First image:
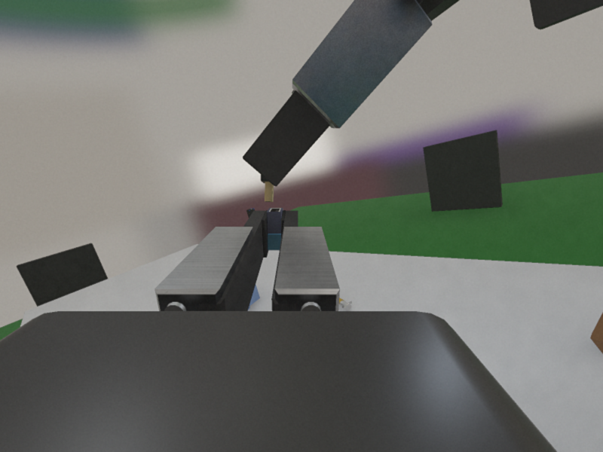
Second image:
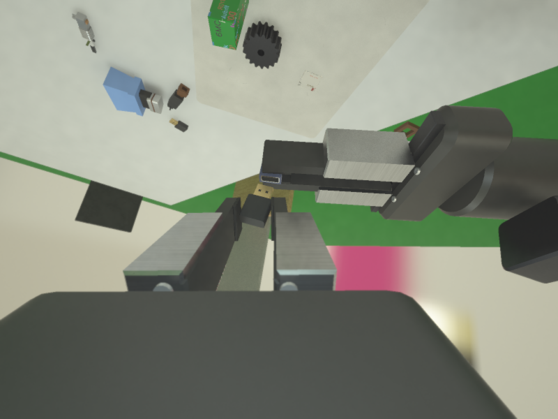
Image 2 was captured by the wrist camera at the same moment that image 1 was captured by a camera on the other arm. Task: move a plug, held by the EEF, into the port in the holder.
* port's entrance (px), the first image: (275, 209)
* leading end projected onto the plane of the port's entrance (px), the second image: (266, 182)
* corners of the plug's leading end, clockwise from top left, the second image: (258, 183), (273, 187), (273, 190), (258, 187)
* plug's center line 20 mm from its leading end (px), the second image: (256, 208)
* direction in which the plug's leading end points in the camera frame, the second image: [0.29, -0.81, 0.52]
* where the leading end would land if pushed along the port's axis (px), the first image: (269, 209)
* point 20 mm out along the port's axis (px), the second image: (265, 201)

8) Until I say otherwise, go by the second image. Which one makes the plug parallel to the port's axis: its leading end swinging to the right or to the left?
left

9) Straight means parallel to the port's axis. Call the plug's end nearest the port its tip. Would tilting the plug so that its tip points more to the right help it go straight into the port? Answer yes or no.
no
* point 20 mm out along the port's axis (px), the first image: (274, 177)
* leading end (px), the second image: (265, 187)
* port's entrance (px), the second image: (270, 179)
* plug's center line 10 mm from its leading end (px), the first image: (269, 185)
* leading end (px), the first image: (269, 201)

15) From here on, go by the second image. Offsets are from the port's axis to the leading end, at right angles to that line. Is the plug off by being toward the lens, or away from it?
Away from the lens, 4.3 mm.

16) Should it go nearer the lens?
Yes
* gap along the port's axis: 4.7 mm

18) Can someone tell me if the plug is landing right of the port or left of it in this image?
It's landing left of it.

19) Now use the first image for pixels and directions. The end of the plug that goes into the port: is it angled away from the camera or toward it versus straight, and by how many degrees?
Toward the camera, 9°
